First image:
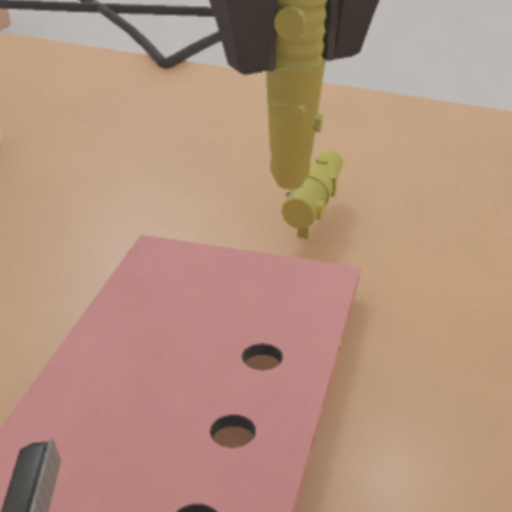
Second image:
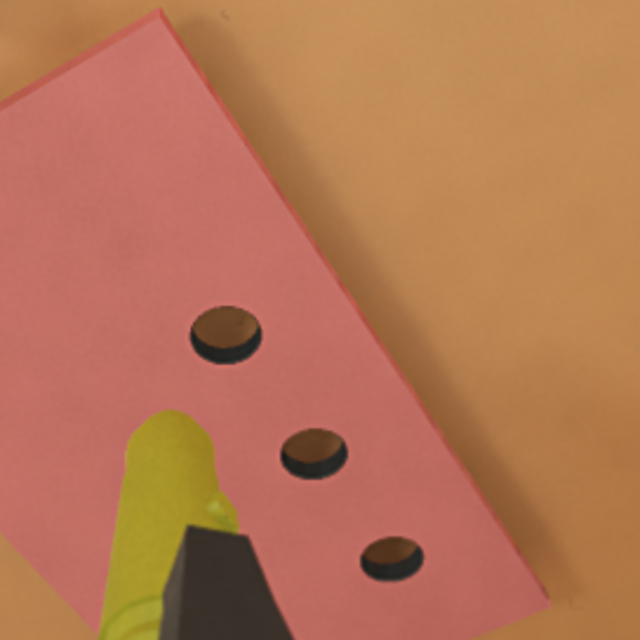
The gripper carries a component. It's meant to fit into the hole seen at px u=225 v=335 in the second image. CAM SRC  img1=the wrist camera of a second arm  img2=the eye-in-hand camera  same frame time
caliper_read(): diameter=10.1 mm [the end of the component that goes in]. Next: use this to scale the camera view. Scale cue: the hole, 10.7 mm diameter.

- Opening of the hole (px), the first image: [262, 356]
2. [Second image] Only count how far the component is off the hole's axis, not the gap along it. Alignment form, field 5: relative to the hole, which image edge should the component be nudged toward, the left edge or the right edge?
Right edge
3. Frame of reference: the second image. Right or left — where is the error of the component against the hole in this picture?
Left
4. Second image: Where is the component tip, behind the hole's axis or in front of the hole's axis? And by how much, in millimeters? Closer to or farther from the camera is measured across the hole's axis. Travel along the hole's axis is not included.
17.6 mm in front
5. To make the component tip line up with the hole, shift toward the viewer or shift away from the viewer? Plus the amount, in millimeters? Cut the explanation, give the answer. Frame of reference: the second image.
17.6 mm away
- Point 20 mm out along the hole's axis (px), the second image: [231, 421]
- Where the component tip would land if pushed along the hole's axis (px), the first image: [285, 316]
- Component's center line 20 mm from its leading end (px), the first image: [293, 105]
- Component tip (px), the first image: [289, 183]
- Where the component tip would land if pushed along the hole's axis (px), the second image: [171, 241]
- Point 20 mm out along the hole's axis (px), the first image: [262, 296]
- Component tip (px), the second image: [170, 431]
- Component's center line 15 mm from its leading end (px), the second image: [170, 526]
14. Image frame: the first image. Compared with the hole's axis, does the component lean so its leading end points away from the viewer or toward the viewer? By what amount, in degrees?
0°
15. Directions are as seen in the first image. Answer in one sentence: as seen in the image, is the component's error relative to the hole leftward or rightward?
Its error is rightward.
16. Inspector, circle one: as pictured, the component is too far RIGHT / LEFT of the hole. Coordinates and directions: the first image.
Right
